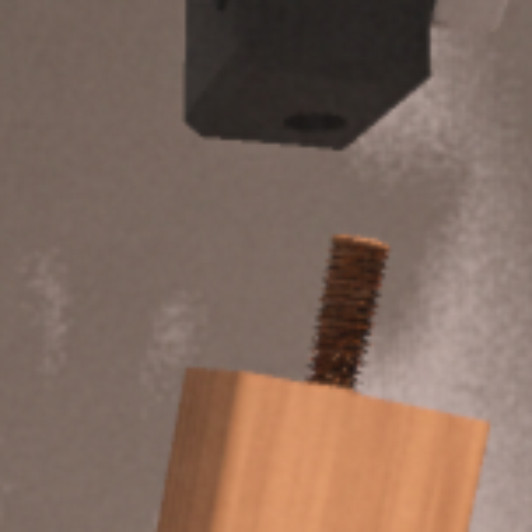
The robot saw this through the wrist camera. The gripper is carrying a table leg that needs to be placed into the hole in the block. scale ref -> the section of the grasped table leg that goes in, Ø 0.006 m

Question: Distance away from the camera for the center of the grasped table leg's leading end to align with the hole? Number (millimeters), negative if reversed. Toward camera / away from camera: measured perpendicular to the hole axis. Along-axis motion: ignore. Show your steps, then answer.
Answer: Leading end at [361, 241], hole at [314, 124]
Gap along the axis ≈ 15.2 mm
Pushed straight in, it lands at [360, 94]
Its miss has a component of 29.6 px nearer to the camera
Scale that way ≈ 3.32 px/mm
Offset = 29.6 / 3.32 = 8.9 mm
Final answer: 8.9
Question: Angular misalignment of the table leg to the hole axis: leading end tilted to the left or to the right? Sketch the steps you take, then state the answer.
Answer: Leading end at [361, 241]
20 mm back along its center line: [320, 444]
If it were straight, that would be at [363, 447]
The difference has a component of 42.1 px to the left
At about 10.56 px/mm, that's 42.1 / 10.56 = 4.0 mm
Its back end leans asin(4.0 / 20) = 12° that way, so its leading end points to the right
Final answer: right
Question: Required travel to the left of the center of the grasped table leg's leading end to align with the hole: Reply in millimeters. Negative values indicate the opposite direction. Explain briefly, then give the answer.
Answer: Leading end at [361, 241], hole at [314, 124]
Gap along the axis ≈ 15.2 mm
Pushed straight in, it lands at [360, 94]
Its miss has a component of 45.9 px to the right
Scale that way ≈ 9.96 px/mm
Offset = 45.9 / 9.96 = 4.6 mm
Final answer: 4.6
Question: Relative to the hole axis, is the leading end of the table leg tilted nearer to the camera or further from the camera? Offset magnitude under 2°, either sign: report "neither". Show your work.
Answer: If it were straight, the table leg would be seen about 76° from end-on
It's seen about 82° from end-on
Its back end leans 82 - 76 = 6° further from the camera, so its leading end points nearer to the camera
Final answer: nearer
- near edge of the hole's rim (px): [313, 113]
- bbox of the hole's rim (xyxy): [283, 113, 345, 134]
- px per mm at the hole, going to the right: 9.6
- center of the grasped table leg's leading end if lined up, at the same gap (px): [314, 263]
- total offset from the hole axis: 10.0 mm
